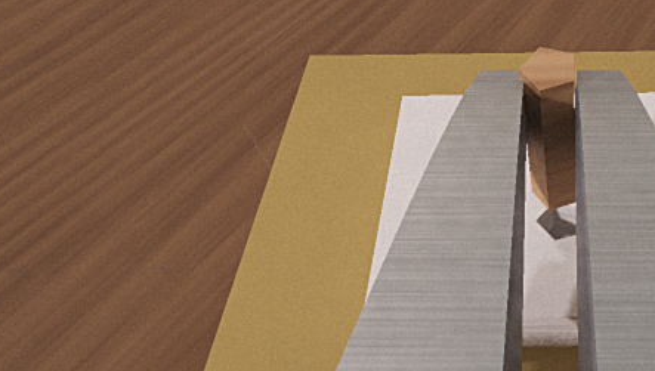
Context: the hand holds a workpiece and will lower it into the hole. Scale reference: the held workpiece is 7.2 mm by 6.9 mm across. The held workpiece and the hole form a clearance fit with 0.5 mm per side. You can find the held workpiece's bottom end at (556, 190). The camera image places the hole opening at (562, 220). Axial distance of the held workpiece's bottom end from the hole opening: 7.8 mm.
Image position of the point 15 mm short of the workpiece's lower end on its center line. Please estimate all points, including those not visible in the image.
(552, 131)
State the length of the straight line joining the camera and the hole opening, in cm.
12.6 cm
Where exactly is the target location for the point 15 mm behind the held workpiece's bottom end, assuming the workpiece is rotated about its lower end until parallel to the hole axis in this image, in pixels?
(557, 116)
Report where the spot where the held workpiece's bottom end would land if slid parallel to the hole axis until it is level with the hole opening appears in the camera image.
(556, 224)
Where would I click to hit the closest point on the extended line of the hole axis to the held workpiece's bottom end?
(563, 186)
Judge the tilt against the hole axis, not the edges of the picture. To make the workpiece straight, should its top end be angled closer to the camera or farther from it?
It should be angled farther from the camera.
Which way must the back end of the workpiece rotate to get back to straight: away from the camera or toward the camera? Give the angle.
Away from the camera, 11°
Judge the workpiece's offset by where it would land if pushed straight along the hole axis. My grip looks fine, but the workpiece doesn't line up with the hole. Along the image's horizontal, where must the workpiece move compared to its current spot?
To the right of it.
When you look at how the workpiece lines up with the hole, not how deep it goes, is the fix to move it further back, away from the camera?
Yes
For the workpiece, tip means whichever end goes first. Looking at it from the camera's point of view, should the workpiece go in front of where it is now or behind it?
behind
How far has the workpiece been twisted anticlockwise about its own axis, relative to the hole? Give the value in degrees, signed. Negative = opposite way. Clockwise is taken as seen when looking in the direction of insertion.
-1
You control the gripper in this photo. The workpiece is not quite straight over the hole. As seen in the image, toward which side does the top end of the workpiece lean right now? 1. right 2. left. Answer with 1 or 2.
2
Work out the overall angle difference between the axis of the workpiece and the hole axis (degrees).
12
